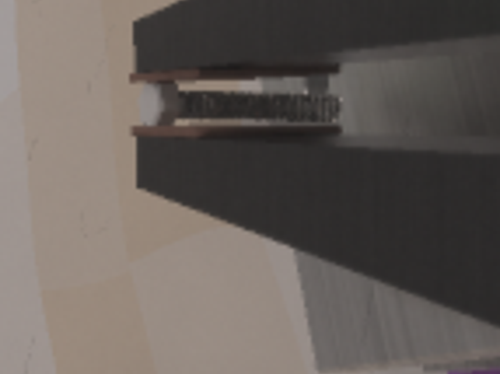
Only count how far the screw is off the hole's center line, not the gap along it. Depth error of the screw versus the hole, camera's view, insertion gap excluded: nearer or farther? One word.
nearer
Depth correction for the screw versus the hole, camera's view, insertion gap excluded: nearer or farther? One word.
farther
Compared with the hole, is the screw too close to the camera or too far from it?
Too close
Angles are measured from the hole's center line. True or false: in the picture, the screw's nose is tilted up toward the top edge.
False
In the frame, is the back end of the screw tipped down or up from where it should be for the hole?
up
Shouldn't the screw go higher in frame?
Yes
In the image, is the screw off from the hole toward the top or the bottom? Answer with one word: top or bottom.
bottom
